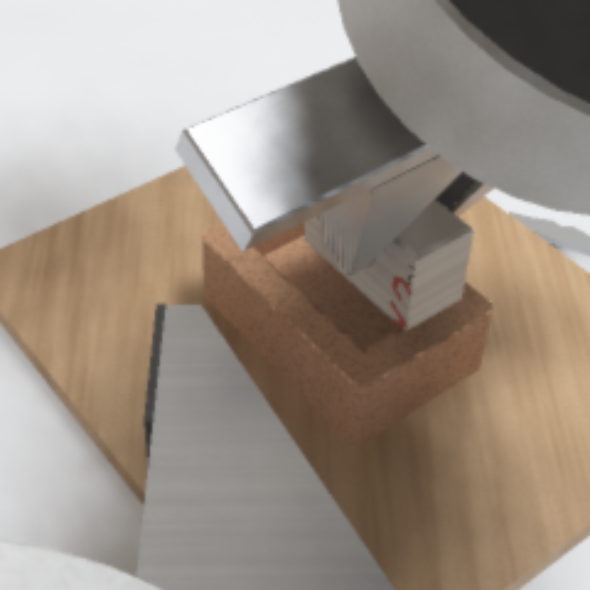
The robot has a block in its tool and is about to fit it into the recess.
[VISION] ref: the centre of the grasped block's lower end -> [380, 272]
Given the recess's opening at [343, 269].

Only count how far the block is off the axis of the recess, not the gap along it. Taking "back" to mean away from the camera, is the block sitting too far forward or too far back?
too far forward
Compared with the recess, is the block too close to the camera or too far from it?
Too close
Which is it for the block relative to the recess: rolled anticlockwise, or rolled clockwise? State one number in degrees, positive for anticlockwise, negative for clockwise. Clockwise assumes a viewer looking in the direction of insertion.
0
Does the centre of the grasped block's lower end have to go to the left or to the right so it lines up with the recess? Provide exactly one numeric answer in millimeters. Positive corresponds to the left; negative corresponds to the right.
8
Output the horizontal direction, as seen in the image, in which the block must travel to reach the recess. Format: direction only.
left
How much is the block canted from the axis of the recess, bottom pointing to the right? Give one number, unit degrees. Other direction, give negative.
0
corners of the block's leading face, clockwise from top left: [309, 243], [357, 219], [454, 301], [405, 329]
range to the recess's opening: 24.3 cm
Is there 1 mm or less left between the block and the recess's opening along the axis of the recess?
no
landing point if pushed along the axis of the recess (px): [378, 283]
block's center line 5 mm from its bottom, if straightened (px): [382, 254]
